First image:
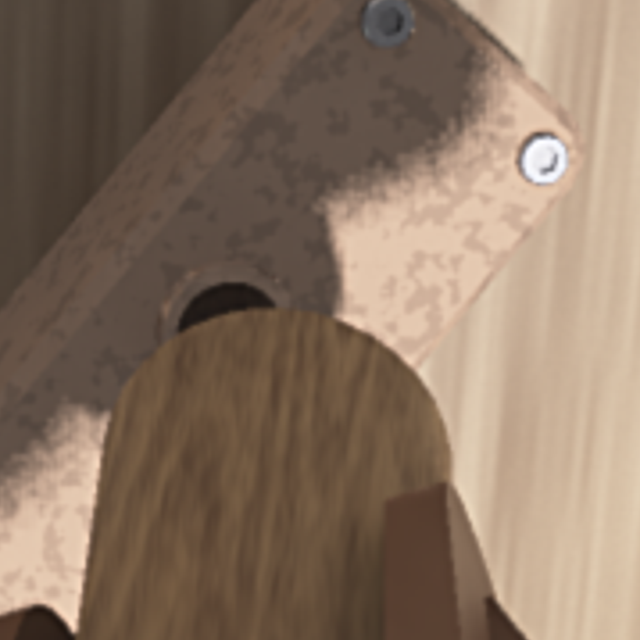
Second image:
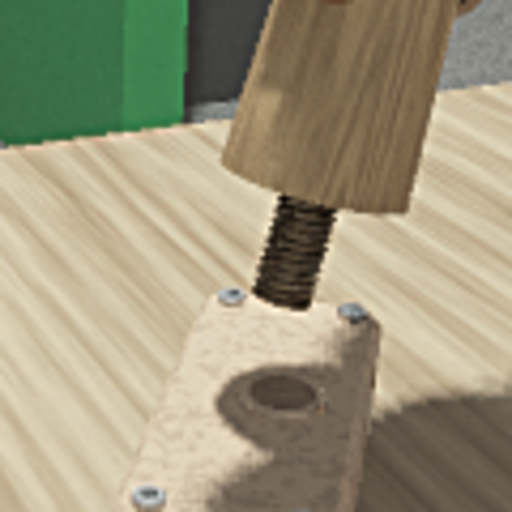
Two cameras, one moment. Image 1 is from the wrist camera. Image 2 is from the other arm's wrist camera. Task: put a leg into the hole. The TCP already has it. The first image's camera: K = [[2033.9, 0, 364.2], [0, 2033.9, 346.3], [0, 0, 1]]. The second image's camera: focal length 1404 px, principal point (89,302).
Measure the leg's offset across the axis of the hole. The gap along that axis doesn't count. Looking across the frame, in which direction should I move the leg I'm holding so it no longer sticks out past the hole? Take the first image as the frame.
To the left.
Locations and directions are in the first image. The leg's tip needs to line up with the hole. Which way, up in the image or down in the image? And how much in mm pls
up, 0.3 mm
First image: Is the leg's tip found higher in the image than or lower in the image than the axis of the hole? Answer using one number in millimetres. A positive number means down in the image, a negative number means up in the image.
0.3
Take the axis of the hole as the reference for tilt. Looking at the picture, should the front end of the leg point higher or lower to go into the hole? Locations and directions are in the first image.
lower
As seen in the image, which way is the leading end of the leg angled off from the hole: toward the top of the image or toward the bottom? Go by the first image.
top
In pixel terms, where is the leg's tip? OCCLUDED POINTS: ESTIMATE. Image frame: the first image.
(285,388)
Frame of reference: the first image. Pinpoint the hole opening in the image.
(230,334)
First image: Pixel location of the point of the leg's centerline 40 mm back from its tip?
(265,595)
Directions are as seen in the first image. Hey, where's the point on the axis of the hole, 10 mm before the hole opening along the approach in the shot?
(252,365)
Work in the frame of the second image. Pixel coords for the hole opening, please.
(281,392)
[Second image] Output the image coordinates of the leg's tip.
(280,300)
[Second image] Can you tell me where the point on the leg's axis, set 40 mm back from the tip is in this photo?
(353,45)
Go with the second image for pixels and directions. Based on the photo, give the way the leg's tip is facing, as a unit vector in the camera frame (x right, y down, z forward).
[-0.23, 0.93, 0.29]
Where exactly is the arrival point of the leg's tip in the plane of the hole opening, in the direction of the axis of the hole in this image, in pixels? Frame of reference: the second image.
(272,393)
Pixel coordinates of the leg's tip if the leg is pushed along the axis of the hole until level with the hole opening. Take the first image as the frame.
(246,335)
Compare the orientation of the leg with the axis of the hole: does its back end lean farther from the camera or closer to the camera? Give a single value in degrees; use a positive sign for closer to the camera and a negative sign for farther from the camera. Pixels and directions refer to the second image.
-12
